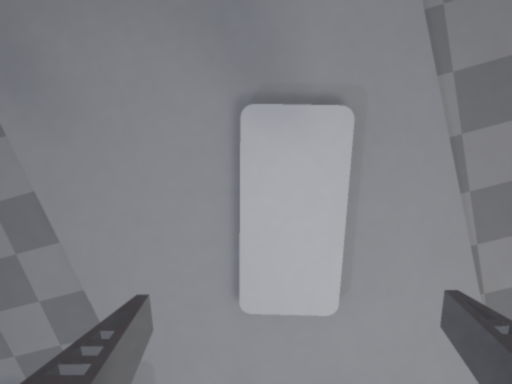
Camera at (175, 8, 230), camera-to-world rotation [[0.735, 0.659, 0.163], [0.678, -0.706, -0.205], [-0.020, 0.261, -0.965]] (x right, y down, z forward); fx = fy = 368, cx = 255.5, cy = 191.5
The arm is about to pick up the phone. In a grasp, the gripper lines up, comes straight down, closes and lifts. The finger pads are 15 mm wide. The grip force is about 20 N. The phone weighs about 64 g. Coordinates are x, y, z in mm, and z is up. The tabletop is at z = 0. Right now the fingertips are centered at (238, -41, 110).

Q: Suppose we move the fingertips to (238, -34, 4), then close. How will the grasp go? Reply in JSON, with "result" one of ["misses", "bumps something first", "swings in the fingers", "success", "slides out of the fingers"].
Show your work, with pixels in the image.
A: Open fingertips: (206, 212) and (374, 208)
Their height above the table: 4 mm
Way in: clear.
The fingers overlap it by 5 mm from their tips.
Width at the pads: 67 mm
Once gripped, the pads press on it head-on.
Weight: about 64 g
Center of mass: (292, 215), 4 mm horizontally from the middle of where it's gripped
The pads can hold that.
Answer: {"result": "success"}

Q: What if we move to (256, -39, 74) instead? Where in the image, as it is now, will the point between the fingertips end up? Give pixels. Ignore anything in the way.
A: (318, 288)

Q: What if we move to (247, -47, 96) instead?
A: (298, 315)
